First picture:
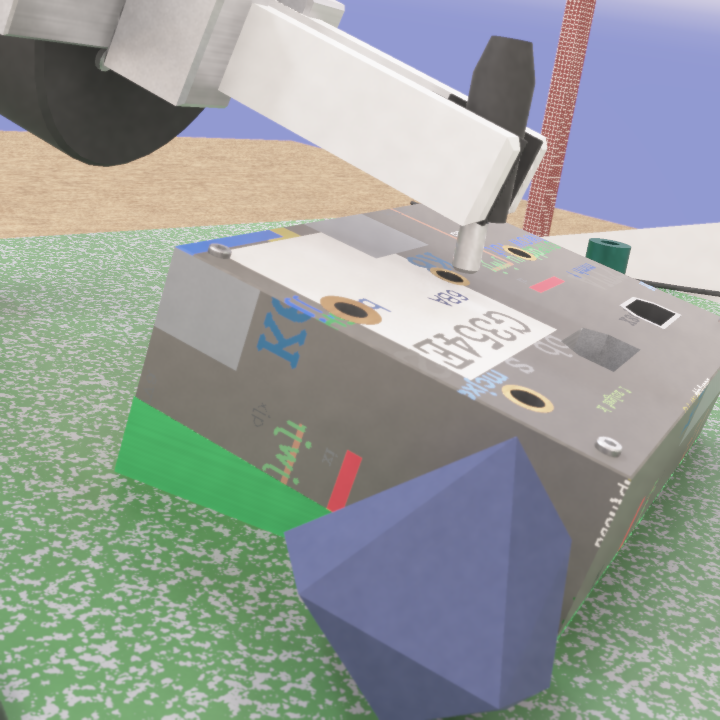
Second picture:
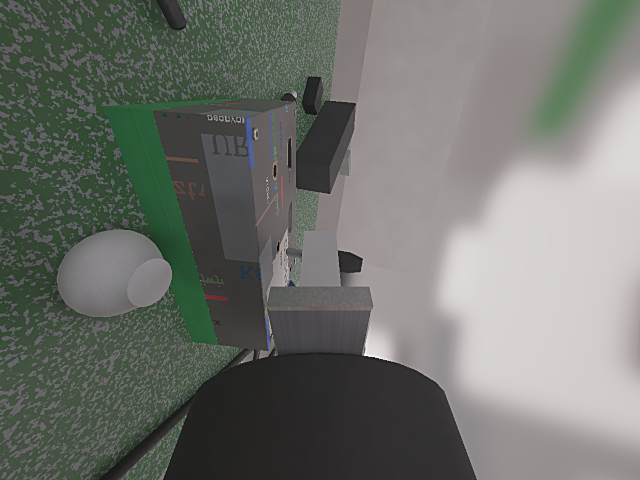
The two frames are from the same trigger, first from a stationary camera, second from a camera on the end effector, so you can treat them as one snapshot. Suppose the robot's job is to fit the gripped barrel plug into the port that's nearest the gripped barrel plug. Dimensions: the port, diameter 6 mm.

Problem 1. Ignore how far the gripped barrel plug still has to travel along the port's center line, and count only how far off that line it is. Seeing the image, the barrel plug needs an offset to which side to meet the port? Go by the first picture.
The left

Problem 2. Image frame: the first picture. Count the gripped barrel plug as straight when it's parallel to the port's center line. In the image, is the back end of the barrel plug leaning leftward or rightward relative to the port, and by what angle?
Leftward, 9°

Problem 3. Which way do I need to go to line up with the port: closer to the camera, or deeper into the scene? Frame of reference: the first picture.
Deeper into the scene.

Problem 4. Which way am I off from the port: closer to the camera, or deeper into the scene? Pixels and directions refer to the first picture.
Closer to the camera.

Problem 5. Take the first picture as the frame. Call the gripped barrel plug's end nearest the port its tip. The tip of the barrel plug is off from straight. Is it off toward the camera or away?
toward

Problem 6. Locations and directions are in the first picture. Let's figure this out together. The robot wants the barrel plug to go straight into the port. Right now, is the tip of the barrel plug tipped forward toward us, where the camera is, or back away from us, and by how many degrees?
Forward toward us, 5 degrees.
